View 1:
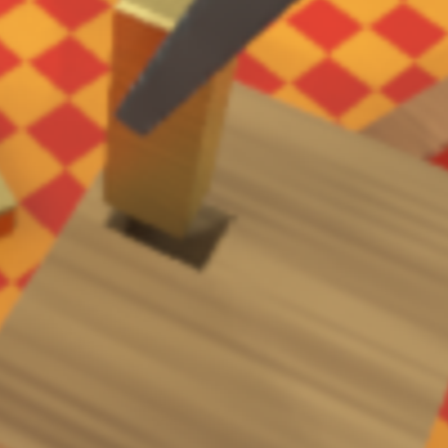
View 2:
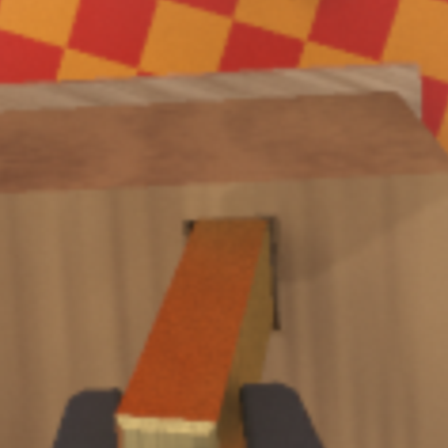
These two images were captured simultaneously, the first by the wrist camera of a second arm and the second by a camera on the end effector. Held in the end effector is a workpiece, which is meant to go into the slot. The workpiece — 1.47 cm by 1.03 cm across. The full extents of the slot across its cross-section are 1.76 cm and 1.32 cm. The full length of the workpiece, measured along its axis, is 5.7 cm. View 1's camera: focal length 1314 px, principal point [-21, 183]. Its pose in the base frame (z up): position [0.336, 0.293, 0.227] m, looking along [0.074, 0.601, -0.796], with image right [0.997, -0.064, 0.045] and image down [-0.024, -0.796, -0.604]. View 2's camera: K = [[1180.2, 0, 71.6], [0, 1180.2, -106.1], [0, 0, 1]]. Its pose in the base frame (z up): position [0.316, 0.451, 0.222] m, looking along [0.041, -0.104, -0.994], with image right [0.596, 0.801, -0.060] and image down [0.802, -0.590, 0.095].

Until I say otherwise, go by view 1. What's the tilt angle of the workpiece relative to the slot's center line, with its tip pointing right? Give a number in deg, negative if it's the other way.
2.7

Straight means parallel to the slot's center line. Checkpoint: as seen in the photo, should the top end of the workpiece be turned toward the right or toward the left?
right

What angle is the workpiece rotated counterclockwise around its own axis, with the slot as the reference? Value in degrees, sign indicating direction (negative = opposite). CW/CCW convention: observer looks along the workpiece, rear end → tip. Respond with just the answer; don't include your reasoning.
0.0

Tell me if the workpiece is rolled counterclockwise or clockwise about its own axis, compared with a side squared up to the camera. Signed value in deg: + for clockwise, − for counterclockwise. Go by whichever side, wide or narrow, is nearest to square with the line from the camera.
18.4

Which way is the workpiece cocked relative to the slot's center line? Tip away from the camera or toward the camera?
Away

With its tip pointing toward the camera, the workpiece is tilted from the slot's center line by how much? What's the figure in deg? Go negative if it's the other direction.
-10.9

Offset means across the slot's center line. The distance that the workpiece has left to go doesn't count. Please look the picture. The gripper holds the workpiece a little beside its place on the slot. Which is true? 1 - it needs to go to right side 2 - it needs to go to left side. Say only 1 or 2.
1

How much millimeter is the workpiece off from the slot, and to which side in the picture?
3.3 mm to the left
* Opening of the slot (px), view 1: [170, 218]
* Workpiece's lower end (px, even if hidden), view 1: [155, 198]
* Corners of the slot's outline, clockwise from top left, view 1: [139, 170], [233, 213], [202, 269], [105, 224]
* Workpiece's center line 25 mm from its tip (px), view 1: [165, 122]
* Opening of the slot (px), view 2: [234, 277]
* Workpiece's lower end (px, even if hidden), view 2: [235, 264]
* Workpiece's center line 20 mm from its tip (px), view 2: [217, 325]
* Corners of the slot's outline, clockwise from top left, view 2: [186, 222], [275, 218], [281, 331], [193, 334]
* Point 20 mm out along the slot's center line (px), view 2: [245, 339]
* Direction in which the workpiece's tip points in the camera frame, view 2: [0.25, -0.10, 0.96]
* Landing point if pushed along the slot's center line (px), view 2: [234, 255]
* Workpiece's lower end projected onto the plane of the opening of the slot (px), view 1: [152, 209]
